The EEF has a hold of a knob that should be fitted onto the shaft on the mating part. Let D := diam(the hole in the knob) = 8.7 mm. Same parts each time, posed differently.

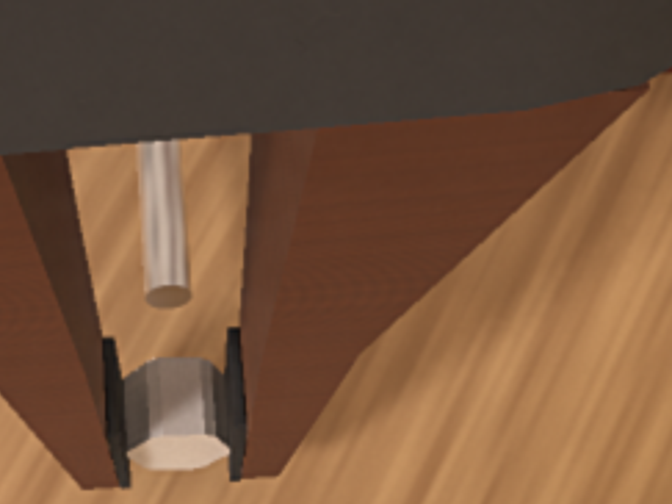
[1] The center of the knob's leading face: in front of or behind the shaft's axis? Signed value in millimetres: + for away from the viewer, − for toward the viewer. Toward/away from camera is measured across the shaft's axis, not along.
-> 0.0

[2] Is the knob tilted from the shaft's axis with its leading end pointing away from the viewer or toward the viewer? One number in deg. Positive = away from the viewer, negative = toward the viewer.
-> 0

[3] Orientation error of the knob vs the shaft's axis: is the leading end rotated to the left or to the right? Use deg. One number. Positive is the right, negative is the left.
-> 0

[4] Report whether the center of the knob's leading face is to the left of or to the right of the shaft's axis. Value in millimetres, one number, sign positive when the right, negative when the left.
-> 0.0

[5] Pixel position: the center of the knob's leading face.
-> (173, 377)

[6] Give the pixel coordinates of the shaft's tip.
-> (168, 297)

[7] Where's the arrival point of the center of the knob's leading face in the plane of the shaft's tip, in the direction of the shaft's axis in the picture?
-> (168, 297)

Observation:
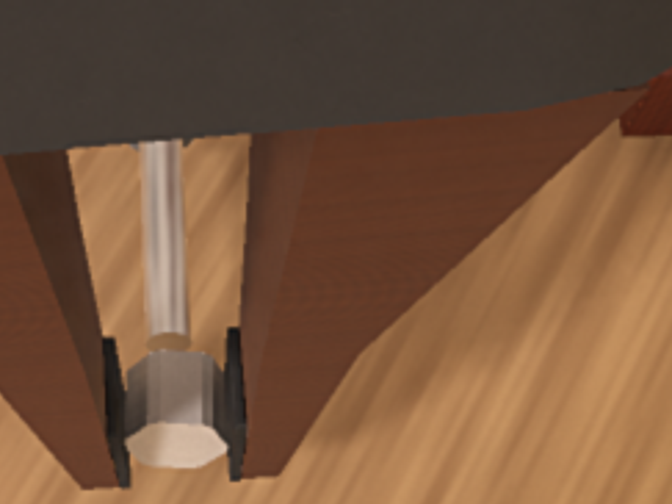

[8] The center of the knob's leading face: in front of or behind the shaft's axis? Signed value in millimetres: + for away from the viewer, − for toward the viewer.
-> -3.7

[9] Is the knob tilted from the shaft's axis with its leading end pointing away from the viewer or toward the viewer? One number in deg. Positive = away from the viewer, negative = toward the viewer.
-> 4

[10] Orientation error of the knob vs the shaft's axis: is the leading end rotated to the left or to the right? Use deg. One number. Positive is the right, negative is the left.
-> 3

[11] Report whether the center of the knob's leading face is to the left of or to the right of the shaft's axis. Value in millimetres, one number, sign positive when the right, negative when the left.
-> 1.2

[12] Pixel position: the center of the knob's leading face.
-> (176, 375)

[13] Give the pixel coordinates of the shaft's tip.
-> (168, 344)

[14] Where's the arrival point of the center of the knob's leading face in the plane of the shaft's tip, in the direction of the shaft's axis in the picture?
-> (174, 333)

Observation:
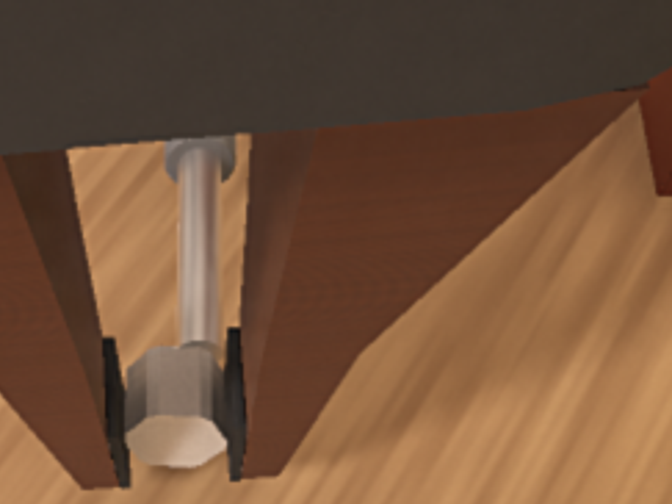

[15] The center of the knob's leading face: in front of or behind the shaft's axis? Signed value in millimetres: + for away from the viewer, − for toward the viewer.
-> -0.5

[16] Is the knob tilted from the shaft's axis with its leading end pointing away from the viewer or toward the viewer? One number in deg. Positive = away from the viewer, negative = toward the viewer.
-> 0

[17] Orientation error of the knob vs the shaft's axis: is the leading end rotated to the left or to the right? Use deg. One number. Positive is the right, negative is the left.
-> 0

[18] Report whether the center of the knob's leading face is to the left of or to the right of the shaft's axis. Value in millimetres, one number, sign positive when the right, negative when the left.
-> -4.0

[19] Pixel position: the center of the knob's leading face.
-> (176, 374)

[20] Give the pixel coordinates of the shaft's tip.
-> (199, 354)

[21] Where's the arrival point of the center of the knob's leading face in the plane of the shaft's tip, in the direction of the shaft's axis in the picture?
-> (176, 353)

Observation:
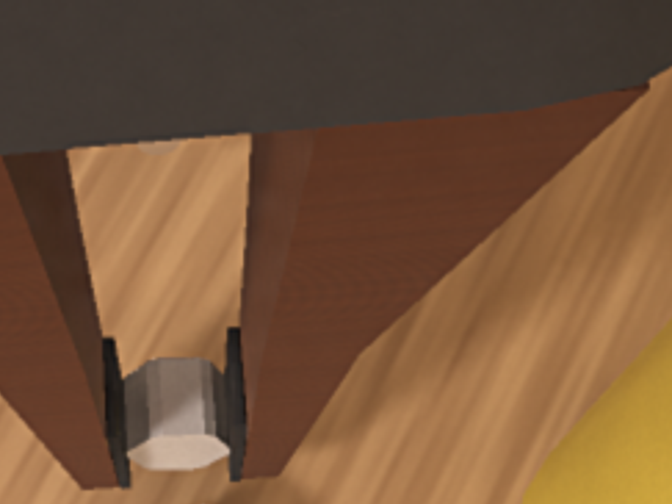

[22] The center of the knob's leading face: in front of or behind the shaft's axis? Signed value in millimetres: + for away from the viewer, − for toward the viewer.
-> -0.1

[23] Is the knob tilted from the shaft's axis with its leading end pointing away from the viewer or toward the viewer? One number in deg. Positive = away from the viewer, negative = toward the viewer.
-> 0

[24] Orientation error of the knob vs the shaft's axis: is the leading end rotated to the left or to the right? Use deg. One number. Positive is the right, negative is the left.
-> 0

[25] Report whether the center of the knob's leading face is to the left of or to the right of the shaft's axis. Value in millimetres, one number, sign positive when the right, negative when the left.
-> 0.0

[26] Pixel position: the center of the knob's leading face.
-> (173, 377)

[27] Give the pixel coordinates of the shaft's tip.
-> (158, 140)

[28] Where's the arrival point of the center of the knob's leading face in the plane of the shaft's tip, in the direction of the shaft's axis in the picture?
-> (158, 139)

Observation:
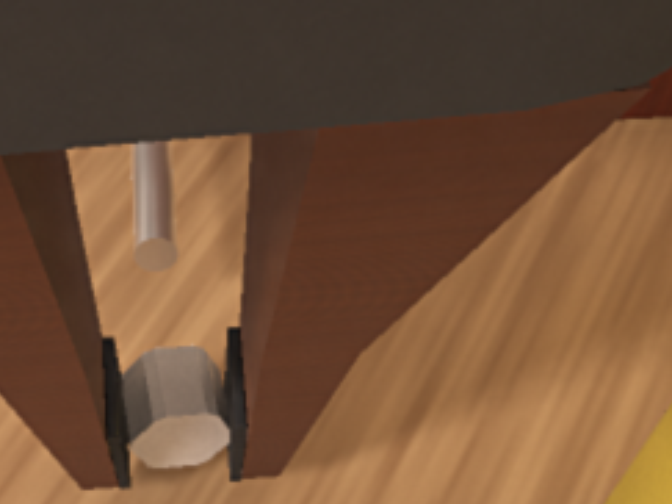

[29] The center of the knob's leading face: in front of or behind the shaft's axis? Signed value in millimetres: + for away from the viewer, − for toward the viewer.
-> 0.0

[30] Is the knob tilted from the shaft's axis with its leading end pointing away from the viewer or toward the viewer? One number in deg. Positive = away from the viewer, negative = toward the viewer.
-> -5

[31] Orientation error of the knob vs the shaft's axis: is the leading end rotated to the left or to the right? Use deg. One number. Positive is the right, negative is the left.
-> -7

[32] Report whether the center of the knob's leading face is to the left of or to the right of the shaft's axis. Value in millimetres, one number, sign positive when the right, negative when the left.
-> 1.4

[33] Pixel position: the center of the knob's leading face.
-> (169, 374)

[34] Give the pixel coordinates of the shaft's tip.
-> (156, 255)

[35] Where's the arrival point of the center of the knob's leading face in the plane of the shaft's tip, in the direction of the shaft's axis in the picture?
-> (163, 254)

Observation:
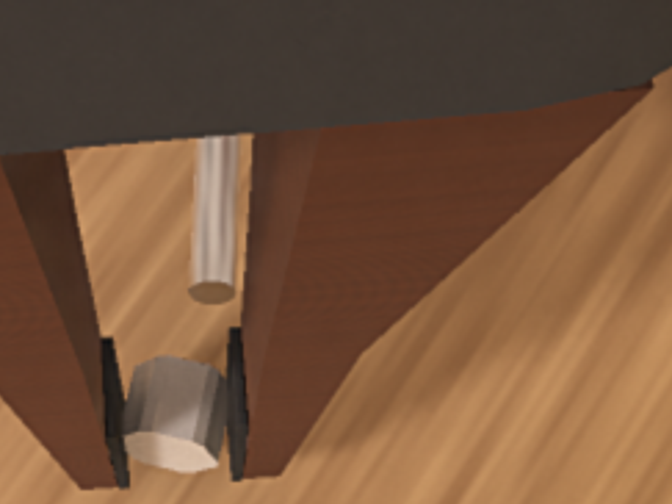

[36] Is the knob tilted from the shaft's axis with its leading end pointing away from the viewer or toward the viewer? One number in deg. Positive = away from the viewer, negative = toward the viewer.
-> 0

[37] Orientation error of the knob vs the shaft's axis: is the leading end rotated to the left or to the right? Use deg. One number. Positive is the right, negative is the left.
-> 9

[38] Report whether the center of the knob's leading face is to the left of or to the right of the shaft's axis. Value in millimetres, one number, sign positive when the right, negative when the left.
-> -4.3

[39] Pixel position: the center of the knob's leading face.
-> (184, 378)

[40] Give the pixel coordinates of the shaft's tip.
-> (212, 293)

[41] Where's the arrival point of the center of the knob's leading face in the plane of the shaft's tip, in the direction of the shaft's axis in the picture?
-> (188, 291)

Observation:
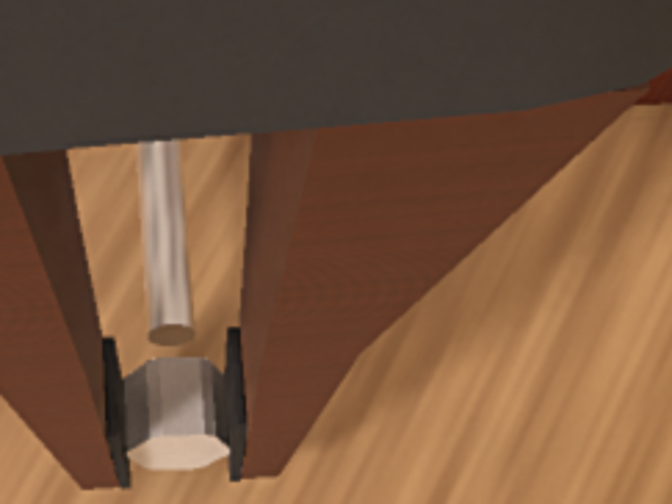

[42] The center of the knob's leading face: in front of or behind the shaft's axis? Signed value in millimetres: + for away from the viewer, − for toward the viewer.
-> 0.0

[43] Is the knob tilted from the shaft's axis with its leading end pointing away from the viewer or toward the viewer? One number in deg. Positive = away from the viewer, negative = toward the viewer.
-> 0

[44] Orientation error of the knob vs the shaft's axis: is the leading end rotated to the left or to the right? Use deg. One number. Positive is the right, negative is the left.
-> 0

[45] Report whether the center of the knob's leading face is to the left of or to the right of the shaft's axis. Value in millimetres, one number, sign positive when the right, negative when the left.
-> 0.0

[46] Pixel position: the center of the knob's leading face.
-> (173, 377)

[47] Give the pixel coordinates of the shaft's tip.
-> (171, 335)

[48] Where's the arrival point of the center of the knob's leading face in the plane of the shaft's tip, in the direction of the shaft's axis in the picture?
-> (171, 335)

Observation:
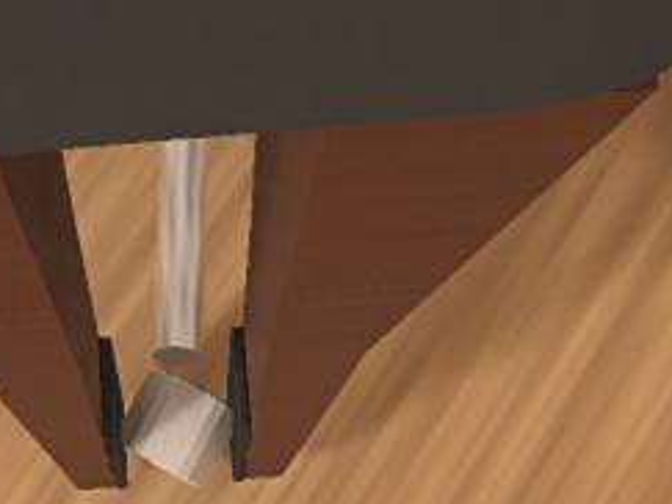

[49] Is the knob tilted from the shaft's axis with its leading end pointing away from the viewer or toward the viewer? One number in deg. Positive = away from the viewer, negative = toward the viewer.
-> -14

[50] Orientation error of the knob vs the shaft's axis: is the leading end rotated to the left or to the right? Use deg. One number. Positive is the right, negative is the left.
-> 26

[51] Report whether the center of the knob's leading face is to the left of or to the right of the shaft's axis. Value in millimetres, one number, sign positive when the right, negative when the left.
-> 3.6

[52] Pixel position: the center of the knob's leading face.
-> (196, 392)

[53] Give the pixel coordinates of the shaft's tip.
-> (176, 356)

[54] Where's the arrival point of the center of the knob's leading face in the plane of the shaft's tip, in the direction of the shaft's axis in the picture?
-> (197, 357)
